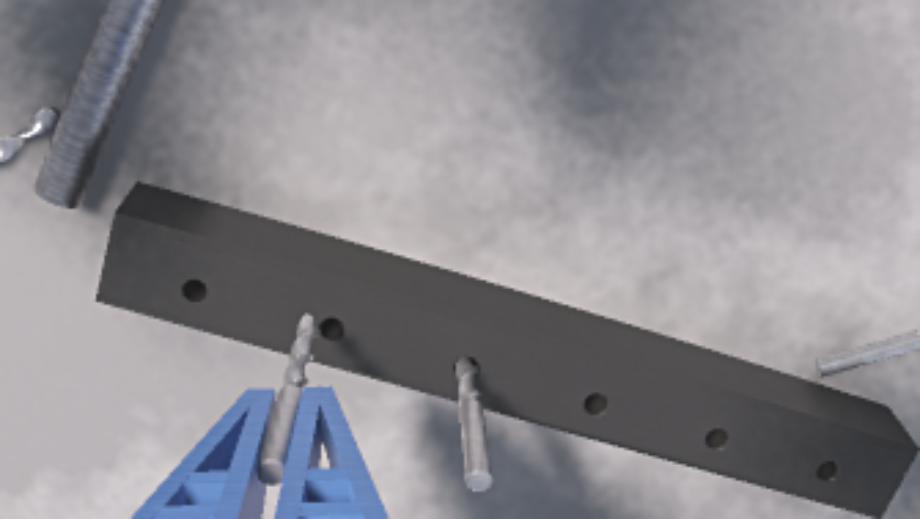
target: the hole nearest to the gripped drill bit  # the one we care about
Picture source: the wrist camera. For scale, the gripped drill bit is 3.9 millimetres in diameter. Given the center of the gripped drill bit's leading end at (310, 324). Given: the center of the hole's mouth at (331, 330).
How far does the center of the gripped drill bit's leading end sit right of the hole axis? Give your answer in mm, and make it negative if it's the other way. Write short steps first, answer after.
Leading end at (310, 324), hole at (331, 330)
Gap along the axis ≈ 8.2 mm
Pushed straight in, it lands at (314, 305)
Its miss has a component of 21.2 px left
Scale that way ≈ 5.81 px/mm
Offset = 21.2 / 5.81 = 3.6 mm
=> -3.6

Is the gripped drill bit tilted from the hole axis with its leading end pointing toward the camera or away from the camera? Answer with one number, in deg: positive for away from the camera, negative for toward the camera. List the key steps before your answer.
Leading end at (310, 324)
50 mm back along its center line: (272, 468)
If it were straight, that would be at (283, 481)
The difference has a component of 11.2 px toward the camera
At about 6.73 px/mm, that's 11.2 / 6.73 = 1.7 mm
Its tail end leans asin(1.7 / 50) = 2° that way, so its leading end points away from the camera
=> 2

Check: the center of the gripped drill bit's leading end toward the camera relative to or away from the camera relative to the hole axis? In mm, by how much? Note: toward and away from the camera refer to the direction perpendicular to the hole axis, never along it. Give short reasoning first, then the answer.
Leading end at (310, 324), hole at (331, 330)
Gap along the axis ≈ 8.2 mm
Pushed straight in, it lands at (314, 305)
Its miss has a component of 22.0 px toward the camera
Scale that way ≈ 5.33 px/mm
Offset = 22.0 / 5.33 = 4.1 mm
=> toward, 4.1 mm

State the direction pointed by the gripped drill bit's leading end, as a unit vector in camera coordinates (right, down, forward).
[0.01, -0.42, 0.91]

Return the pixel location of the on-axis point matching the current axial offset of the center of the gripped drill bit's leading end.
(328, 350)
